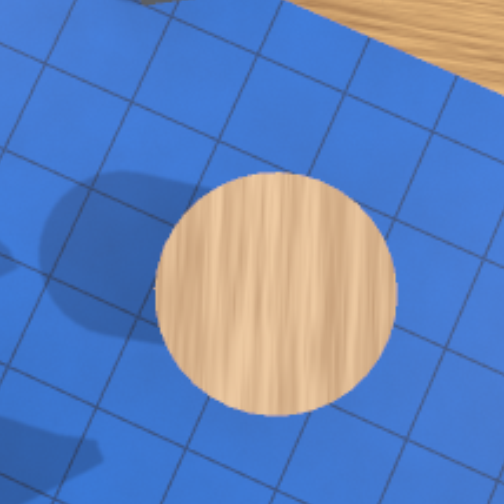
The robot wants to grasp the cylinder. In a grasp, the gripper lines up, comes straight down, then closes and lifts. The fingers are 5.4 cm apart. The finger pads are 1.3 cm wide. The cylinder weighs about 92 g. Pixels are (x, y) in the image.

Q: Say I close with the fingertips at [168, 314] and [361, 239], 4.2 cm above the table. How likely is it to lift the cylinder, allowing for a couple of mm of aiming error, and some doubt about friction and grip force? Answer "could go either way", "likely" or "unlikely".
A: could go either way
